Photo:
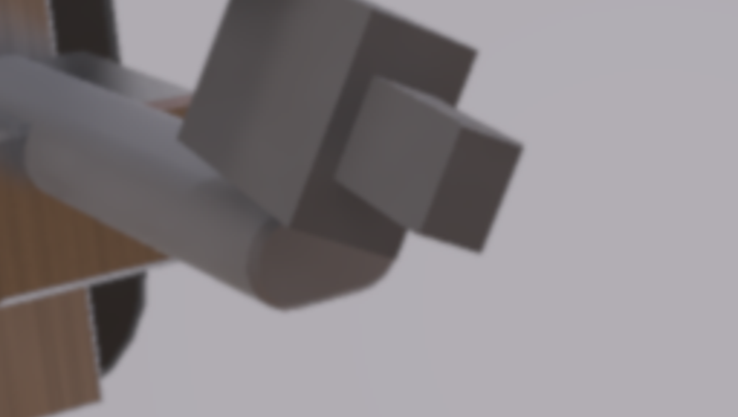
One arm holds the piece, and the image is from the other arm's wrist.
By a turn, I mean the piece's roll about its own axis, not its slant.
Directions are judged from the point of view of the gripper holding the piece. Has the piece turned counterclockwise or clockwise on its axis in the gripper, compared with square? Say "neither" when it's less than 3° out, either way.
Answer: Counterclockwise

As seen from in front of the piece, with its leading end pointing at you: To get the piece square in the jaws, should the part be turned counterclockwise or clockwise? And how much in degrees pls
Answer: Counterclockwise, 27°

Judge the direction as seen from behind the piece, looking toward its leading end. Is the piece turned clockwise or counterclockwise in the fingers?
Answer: Counterclockwise
